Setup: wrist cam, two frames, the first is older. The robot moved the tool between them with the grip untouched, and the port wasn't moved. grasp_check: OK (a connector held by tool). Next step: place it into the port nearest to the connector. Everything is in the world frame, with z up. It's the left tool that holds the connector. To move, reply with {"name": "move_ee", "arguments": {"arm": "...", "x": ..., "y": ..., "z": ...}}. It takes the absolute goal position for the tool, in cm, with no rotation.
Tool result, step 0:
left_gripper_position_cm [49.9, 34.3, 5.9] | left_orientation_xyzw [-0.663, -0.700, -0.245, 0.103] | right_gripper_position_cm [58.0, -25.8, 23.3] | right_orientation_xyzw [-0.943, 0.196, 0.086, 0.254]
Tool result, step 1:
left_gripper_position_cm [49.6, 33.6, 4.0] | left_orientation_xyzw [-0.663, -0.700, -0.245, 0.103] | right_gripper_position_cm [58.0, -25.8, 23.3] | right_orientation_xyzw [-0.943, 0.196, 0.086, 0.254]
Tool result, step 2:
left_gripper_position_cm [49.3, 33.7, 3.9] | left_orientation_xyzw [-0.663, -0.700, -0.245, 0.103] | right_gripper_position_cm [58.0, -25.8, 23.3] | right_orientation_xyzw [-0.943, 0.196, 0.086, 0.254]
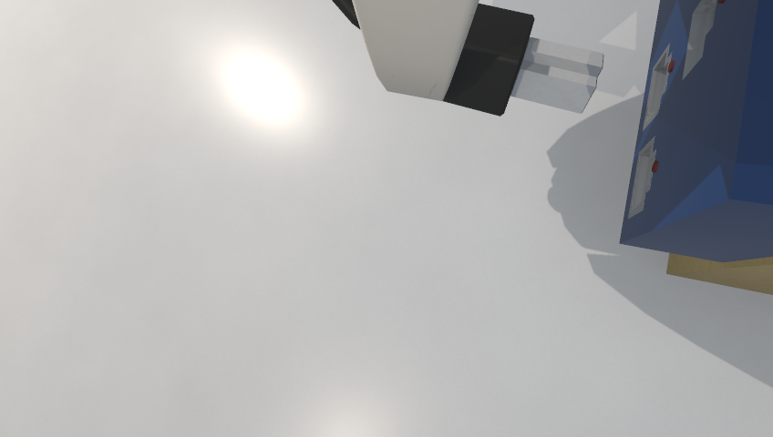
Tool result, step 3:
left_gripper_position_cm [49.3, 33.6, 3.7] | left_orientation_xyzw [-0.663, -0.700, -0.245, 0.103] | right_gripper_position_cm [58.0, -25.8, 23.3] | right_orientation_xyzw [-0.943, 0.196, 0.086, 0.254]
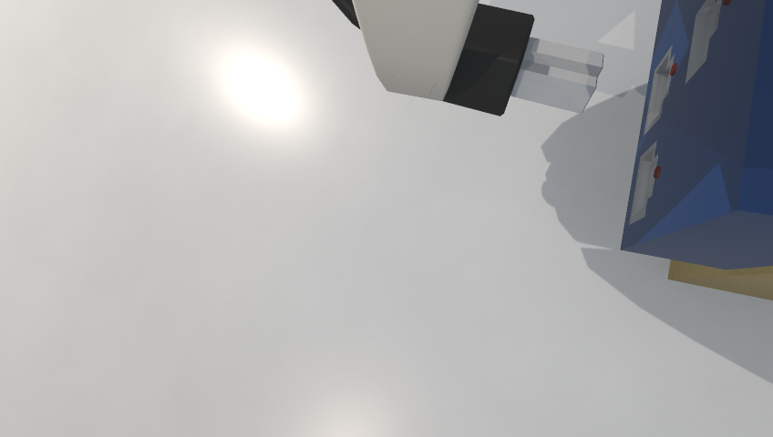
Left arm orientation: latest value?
[-0.663, -0.700, -0.245, 0.103]

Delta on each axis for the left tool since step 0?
[-0.6, -0.7, -2.2]

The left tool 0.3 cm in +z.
{"name": "move_ee", "arguments": {"arm": "left", "x": 49.3, "y": 33.6, "z": 4.0}}
